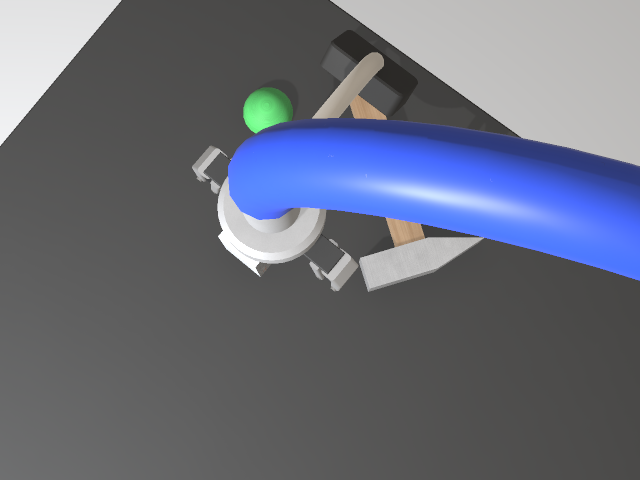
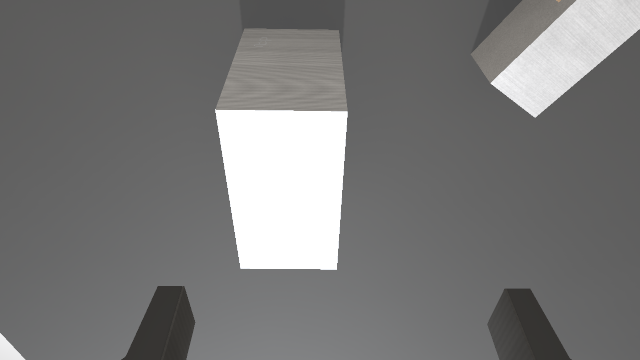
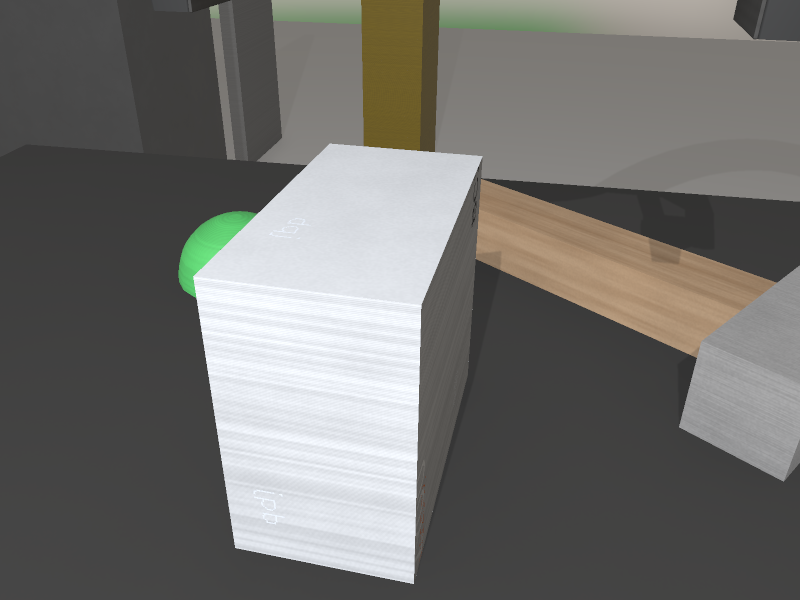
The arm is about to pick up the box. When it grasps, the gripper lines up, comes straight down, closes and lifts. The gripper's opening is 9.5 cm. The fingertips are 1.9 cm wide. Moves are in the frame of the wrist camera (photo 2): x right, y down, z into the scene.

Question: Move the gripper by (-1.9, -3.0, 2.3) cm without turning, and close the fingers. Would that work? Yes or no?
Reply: No

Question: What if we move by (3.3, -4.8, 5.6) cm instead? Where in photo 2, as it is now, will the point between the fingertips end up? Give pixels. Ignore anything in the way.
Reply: (412, 160)

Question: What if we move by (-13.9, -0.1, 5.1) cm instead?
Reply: (15, 268)

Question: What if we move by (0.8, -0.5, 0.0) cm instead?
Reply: (368, 289)

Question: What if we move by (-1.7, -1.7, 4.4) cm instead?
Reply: (296, 233)

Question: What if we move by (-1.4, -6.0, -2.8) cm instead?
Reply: (291, 95)

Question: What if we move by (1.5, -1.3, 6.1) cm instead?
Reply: (368, 238)

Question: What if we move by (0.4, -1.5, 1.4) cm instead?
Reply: (354, 250)

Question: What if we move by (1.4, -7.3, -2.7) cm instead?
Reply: (405, 45)
